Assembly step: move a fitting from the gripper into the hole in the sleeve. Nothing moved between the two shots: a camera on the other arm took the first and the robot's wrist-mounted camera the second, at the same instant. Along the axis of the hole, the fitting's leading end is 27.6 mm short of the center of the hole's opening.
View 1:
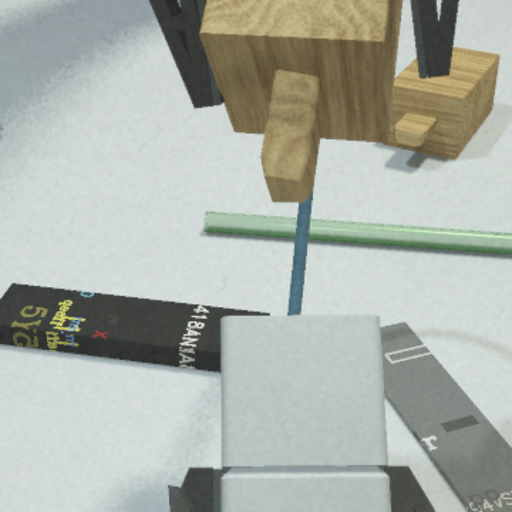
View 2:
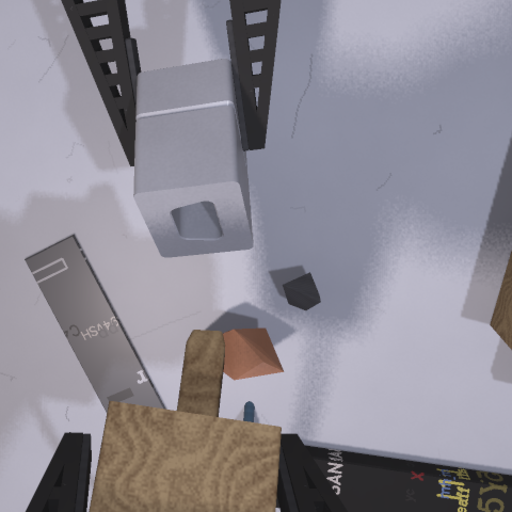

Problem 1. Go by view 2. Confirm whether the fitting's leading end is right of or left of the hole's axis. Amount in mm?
Right, 1.7 mm
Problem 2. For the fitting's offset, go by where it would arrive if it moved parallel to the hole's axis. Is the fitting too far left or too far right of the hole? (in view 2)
right
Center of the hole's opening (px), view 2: [196, 223]
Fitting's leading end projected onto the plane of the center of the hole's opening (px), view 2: [203, 232]
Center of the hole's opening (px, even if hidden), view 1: [296, 335]
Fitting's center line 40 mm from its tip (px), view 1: [313, 9]
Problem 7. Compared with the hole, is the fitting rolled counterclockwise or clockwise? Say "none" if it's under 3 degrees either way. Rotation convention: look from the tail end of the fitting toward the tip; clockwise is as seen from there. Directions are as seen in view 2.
Clockwise
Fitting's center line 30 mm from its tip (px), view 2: [190, 476]
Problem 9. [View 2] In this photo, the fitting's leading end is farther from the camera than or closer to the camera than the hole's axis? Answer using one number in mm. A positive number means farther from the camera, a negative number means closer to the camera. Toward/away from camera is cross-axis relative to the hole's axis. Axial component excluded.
4.8
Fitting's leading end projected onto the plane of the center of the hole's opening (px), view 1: [289, 340]
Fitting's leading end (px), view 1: [285, 190]
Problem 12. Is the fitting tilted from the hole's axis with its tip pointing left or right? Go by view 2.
Right
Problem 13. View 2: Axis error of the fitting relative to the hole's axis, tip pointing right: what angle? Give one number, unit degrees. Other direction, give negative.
8.8
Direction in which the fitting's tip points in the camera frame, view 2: [0.17, -0.88, 0.44]
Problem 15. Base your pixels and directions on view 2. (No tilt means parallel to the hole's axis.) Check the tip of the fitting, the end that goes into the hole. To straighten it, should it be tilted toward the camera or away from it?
Away from it
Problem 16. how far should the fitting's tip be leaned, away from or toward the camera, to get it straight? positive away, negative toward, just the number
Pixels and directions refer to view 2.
+4.3°
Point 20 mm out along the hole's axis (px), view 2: [198, 298]
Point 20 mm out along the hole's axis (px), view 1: [293, 221]
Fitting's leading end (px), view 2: [207, 337]
